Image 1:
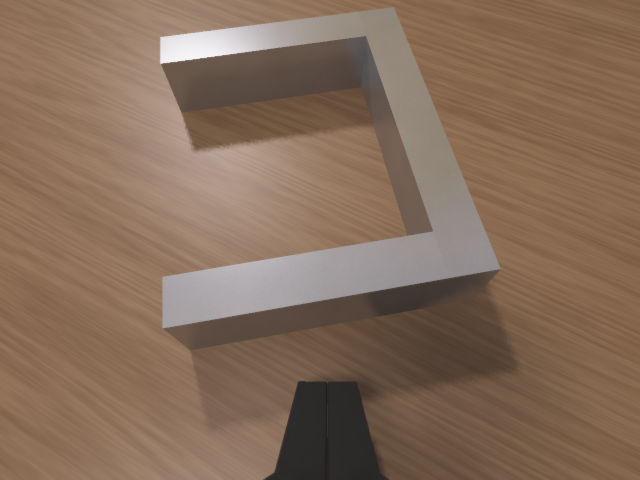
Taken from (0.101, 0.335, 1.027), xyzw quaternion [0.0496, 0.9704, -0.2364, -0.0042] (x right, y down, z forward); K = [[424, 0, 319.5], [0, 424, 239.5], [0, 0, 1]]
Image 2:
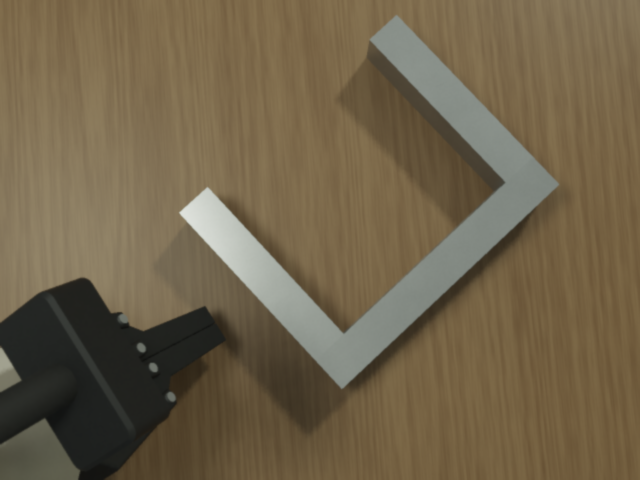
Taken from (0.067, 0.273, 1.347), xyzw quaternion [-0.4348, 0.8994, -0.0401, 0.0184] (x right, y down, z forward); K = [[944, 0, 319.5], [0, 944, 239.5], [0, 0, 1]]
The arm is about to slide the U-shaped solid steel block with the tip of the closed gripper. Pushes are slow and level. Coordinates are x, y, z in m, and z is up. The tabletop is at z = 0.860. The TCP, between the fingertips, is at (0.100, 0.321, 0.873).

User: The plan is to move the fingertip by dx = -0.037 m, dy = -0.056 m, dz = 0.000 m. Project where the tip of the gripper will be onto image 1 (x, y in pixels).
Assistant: (403, 253)

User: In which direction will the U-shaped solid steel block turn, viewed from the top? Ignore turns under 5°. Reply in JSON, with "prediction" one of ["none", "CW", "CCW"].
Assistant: {"prediction": "CCW"}

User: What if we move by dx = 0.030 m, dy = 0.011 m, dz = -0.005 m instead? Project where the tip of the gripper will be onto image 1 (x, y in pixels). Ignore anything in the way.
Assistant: (242, 457)

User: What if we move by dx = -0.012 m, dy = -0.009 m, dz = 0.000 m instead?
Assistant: (357, 379)

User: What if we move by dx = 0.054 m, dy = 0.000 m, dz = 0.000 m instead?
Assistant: (166, 428)

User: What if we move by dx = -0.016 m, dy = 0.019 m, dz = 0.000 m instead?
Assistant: (384, 469)

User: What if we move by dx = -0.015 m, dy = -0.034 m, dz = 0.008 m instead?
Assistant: (360, 304)
